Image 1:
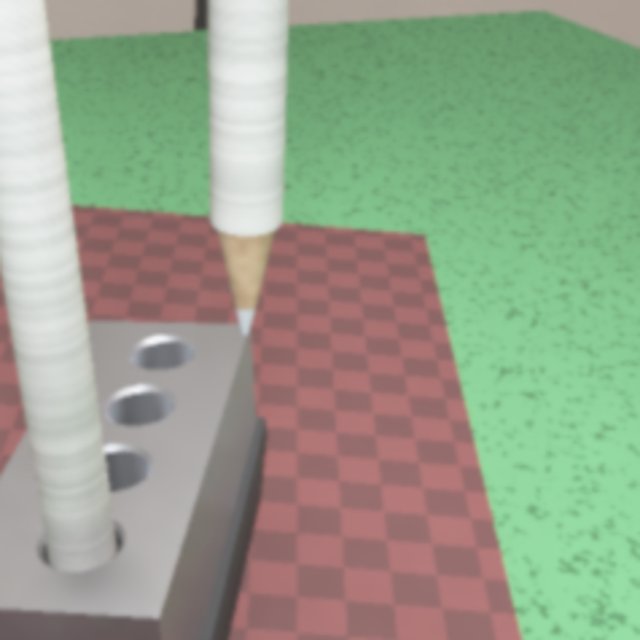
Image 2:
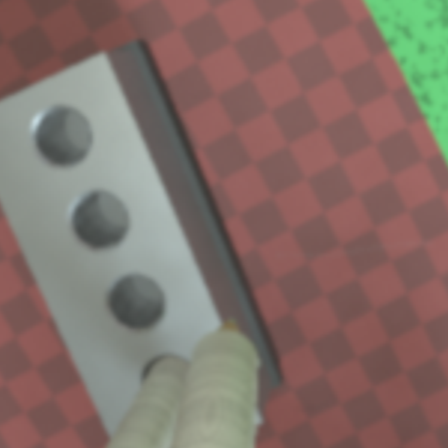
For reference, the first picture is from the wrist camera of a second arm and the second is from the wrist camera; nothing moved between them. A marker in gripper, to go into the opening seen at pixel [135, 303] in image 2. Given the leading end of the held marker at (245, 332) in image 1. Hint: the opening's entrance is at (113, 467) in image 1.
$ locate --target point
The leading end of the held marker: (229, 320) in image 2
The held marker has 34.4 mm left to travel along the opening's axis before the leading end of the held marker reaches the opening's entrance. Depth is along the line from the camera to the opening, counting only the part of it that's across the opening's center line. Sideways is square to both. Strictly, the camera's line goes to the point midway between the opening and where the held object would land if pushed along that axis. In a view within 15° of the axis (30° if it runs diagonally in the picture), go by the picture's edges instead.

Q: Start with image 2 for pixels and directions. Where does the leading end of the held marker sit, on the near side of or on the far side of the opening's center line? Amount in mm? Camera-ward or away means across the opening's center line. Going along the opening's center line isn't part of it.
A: Near side, 21.7 mm
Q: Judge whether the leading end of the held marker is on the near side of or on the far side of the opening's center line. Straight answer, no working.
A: Near side
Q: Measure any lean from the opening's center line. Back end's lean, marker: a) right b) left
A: a
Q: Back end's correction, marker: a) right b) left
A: b
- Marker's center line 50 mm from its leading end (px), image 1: (247, 76)
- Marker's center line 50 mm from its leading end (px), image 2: (216, 421)
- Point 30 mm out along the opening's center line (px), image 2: (105, 342)
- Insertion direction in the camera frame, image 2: [0.17, -0.38, 0.91]
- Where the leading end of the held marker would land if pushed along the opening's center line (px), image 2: (247, 277)
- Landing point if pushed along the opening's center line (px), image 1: (255, 484)
